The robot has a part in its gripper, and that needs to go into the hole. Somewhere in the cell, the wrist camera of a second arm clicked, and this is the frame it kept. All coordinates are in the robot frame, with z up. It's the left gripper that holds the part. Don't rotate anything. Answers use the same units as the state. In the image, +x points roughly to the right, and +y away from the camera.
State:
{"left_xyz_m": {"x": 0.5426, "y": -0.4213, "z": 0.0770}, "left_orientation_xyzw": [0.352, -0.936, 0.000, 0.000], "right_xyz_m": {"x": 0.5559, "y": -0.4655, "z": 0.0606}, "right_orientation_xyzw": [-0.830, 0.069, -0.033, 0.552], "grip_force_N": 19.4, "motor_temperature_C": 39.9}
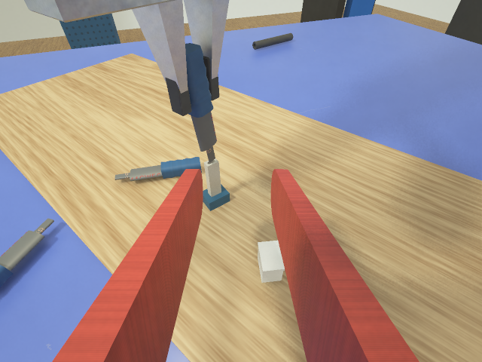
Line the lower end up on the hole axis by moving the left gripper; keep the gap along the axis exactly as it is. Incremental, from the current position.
{"x": -0.0006, "y": 0.0015, "z": 0.0000}
